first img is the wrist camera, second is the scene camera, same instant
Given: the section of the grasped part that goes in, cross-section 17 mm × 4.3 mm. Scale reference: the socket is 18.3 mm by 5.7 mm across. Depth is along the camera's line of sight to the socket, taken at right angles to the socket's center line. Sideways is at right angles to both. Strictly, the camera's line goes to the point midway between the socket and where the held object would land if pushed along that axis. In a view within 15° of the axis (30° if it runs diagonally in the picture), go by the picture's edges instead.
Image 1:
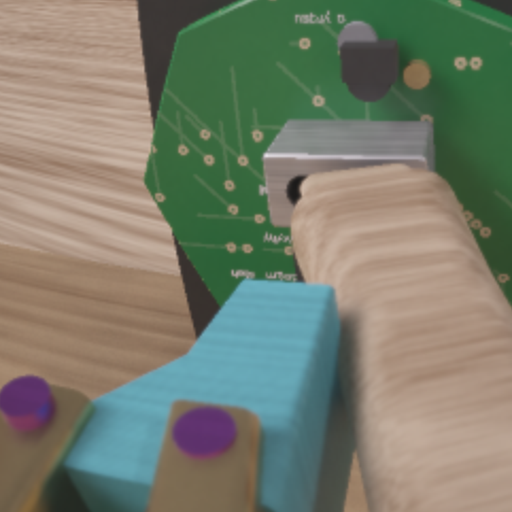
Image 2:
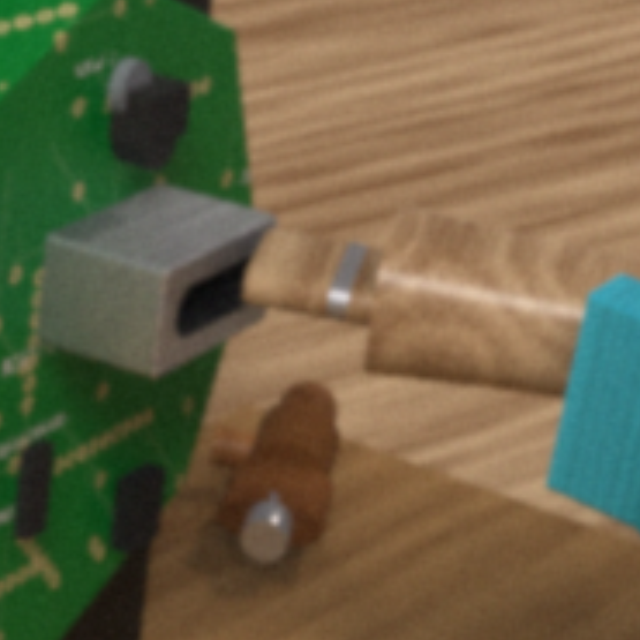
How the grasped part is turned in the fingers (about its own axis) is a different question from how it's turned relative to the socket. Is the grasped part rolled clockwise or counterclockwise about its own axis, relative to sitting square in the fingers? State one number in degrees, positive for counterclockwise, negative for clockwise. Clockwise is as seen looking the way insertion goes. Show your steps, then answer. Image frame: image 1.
Across its tip, its midline runs from (303, 187) to (409, 173)
Square in the fingers, that would run from (304, 187) to (409, 173)
So it's rolled about 0°
Answer: 0
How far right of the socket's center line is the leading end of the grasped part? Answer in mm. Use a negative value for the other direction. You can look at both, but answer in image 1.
1.0
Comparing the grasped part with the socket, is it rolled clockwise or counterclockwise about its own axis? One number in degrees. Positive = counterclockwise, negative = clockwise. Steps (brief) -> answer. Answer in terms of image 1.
Across its tip, its midline runs from (303, 187) to (409, 173)
Matched to the socket, that would run from (303, 187) to (409, 173)
So it's rolled about 0°
Answer: 0
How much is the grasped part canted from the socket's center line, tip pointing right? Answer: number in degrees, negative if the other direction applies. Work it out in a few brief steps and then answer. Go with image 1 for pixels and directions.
Tip at (357, 180)
50 mm back along its center line: (461, 424)
If it were straight, that would be at (271, 427)
The difference has a component of 178.7 px right
At about 11.44 px/mm, that's 178.7 / 11.44 = 15.6 mm
Its back end leans asin(15.6 / 50) = 18° that way, so its tip points left
Answer: -18
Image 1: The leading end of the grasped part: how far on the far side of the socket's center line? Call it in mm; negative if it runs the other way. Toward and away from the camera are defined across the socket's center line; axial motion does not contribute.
-4.4
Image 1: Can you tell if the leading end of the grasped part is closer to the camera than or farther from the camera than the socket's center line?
Closer
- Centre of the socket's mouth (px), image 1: (345, 194)
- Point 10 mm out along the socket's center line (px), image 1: (333, 226)
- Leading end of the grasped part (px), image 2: (256, 264)
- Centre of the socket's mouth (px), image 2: (218, 295)
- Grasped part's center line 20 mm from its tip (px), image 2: (438, 298)
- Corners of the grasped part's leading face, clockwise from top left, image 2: (270, 225), (265, 259), (241, 305), (246, 270)
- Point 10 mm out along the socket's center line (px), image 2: (299, 319)
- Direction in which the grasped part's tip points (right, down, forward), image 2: [-0.96, -0.18, 0.23]
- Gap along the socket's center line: 2.8 mm
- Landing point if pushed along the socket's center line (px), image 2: (233, 258)
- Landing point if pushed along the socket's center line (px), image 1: (360, 172)
